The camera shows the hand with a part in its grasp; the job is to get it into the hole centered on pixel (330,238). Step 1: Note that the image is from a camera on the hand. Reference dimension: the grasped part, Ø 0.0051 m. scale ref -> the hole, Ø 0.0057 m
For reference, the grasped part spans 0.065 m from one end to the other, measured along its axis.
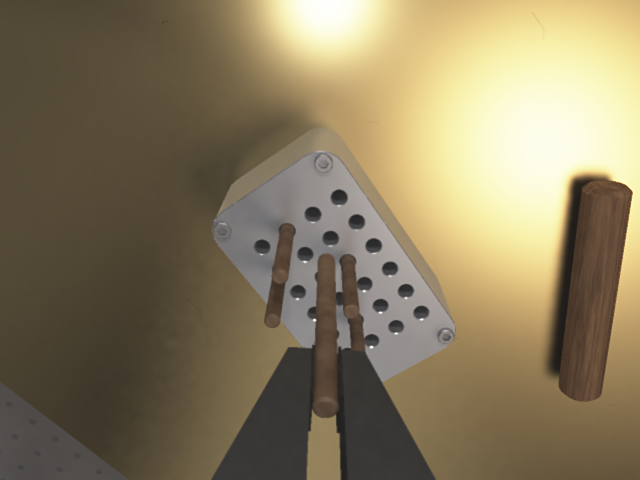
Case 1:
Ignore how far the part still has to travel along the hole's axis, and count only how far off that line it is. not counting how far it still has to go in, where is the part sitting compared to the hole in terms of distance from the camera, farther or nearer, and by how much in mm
nearer, 10.2 mm
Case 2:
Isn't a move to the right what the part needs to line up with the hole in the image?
Yes
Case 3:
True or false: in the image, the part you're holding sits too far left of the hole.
True
